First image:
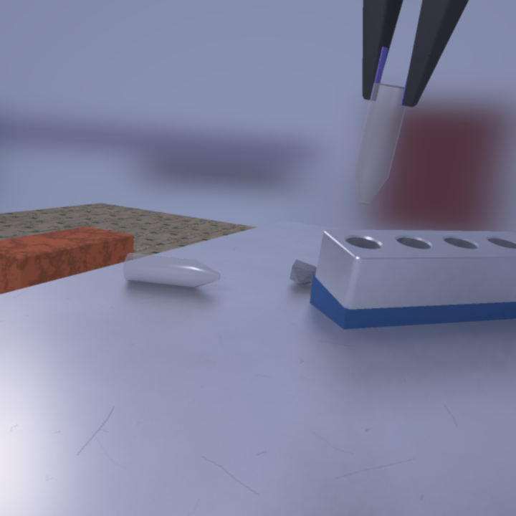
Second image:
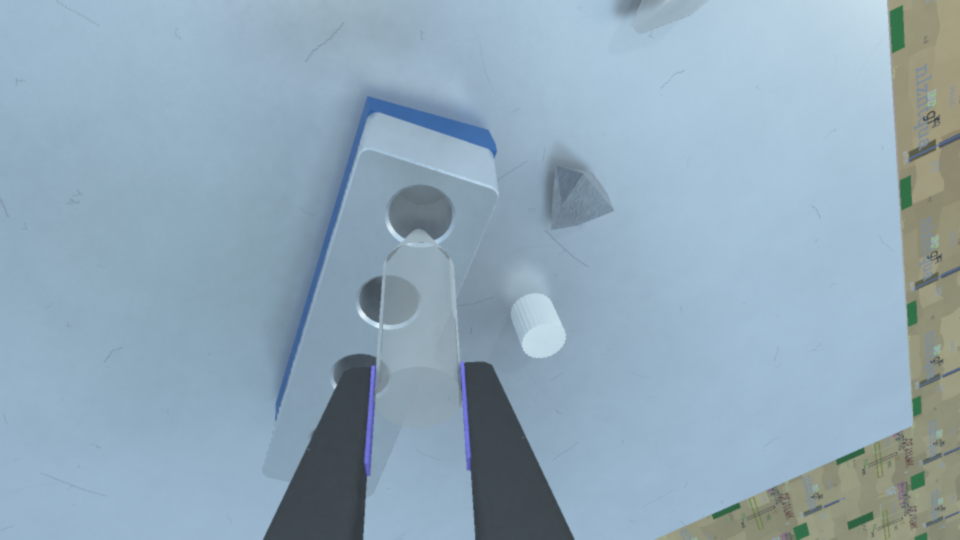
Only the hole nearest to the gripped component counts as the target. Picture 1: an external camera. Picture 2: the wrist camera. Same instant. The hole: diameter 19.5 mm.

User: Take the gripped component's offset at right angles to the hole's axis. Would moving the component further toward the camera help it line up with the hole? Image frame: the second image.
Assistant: No
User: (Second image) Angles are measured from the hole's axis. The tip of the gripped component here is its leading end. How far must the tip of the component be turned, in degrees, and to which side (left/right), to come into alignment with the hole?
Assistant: 2 degrees, right
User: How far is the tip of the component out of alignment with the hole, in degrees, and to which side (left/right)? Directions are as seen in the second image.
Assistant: 2 degrees, left
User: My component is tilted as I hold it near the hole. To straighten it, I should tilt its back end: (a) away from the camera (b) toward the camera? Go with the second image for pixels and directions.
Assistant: b
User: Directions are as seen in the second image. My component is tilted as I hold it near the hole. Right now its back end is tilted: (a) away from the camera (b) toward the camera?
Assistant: a
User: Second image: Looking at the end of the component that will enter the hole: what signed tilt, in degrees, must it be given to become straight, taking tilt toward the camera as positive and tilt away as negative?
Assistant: -4°
